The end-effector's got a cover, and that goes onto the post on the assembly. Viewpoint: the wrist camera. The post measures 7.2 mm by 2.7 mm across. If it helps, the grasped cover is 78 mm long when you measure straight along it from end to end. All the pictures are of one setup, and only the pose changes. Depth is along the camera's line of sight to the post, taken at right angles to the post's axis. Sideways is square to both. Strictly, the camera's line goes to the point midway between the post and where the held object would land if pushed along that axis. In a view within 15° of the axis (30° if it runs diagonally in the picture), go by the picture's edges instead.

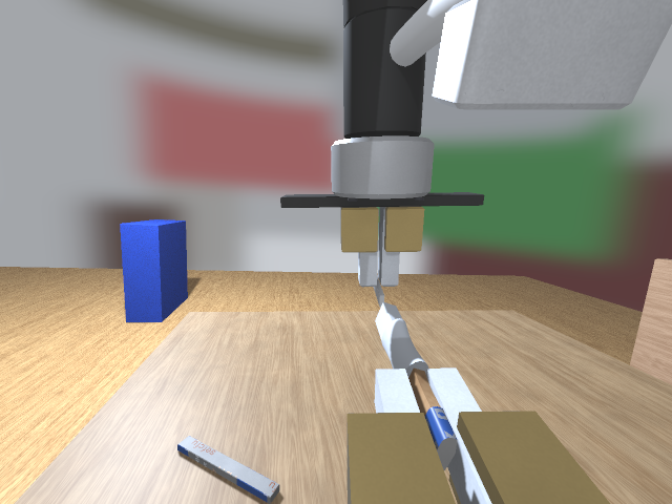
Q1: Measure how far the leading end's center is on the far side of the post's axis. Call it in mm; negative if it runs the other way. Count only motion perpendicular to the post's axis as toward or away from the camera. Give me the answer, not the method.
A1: +1
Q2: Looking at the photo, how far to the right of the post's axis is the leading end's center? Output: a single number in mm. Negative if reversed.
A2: 0
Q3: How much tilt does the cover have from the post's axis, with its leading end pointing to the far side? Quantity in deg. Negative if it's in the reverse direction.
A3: +1
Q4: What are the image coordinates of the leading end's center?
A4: (385, 313)

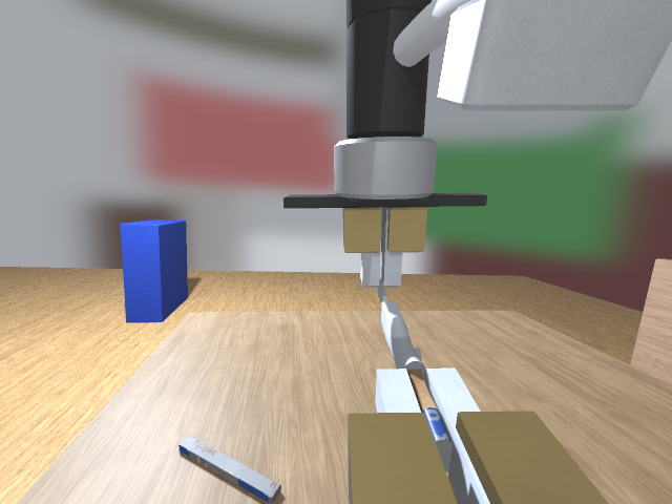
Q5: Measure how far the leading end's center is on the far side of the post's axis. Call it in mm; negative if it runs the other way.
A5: 0
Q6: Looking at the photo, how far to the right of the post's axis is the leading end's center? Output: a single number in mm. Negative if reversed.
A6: 0
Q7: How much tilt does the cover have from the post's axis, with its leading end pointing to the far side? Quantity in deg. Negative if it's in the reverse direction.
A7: 0
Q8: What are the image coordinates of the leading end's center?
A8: (388, 311)

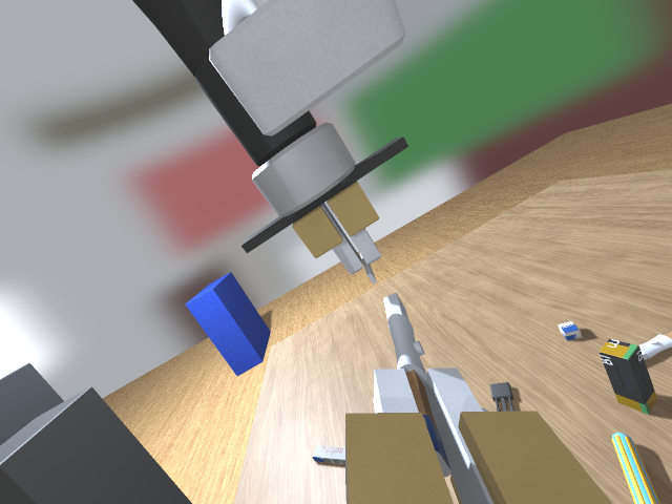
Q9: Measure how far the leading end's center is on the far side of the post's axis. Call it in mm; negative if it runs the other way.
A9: +6
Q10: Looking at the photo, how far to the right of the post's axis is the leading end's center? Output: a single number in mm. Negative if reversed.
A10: +6
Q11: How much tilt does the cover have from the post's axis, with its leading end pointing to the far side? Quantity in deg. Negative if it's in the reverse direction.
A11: 0
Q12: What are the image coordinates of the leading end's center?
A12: (394, 303)

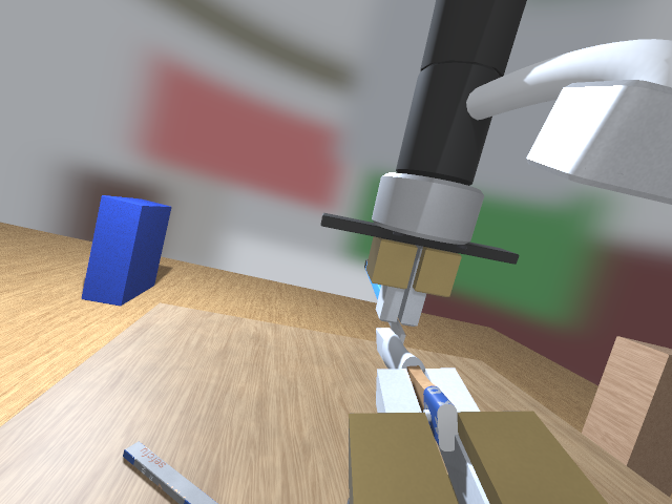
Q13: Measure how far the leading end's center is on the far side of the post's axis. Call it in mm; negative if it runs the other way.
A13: -7
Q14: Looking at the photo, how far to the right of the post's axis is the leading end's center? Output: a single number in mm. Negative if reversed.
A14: -9
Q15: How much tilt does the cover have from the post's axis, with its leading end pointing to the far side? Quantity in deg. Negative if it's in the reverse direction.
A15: +12
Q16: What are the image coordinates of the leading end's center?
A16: (383, 338)

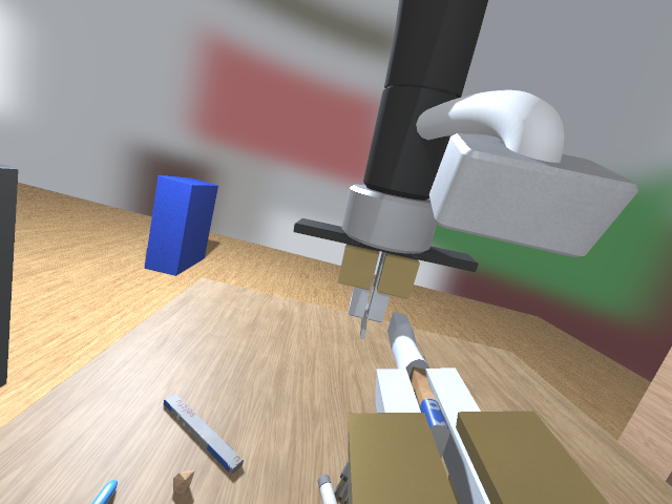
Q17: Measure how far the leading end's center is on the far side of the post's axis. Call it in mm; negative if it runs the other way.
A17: -20
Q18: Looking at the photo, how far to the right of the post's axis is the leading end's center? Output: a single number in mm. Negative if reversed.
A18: +19
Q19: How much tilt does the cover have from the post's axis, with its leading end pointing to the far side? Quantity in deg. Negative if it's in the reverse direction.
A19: +8
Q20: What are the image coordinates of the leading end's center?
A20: (396, 323)

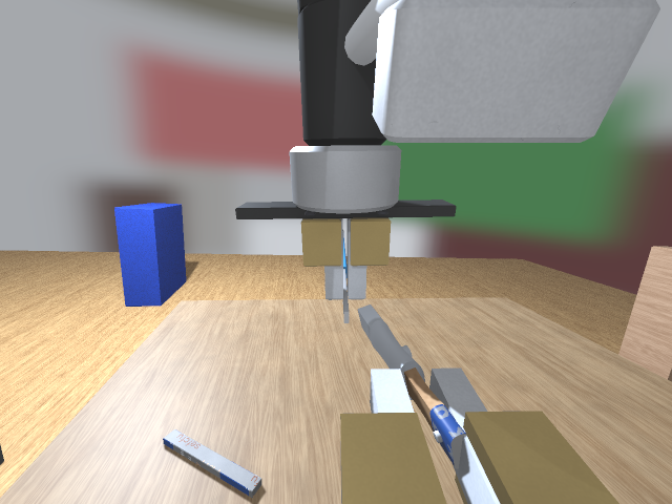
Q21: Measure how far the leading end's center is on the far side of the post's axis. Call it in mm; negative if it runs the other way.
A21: -1
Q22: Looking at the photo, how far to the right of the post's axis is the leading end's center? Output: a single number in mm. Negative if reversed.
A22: +11
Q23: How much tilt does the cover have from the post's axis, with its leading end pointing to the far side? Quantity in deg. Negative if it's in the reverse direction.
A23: +4
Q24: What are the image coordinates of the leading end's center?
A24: (366, 316)

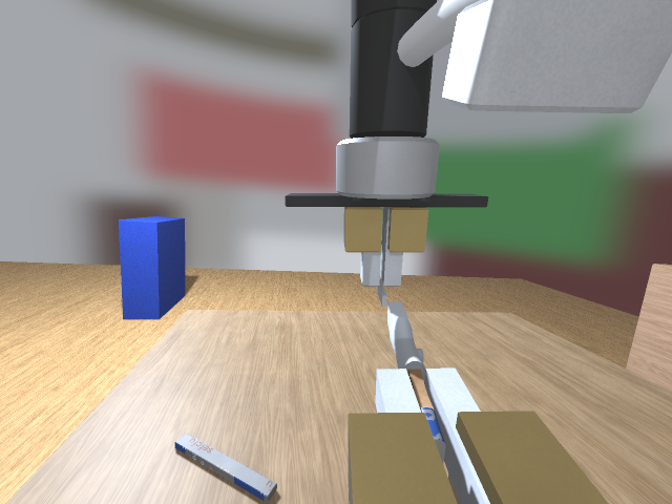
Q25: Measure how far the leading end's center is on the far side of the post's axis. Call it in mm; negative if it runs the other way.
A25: +1
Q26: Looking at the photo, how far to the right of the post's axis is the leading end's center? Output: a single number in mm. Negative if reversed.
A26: +3
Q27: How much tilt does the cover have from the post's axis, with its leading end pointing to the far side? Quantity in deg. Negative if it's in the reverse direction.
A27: +1
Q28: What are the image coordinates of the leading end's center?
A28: (394, 311)

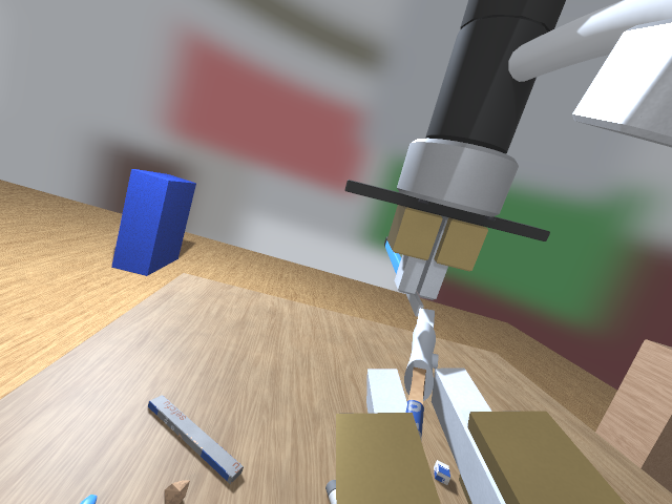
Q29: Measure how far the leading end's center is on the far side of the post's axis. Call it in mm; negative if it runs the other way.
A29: +1
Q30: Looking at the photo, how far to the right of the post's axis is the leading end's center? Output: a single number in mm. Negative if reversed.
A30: +1
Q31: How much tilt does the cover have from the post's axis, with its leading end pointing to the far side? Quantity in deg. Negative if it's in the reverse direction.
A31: +10
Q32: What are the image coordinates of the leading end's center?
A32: (426, 319)
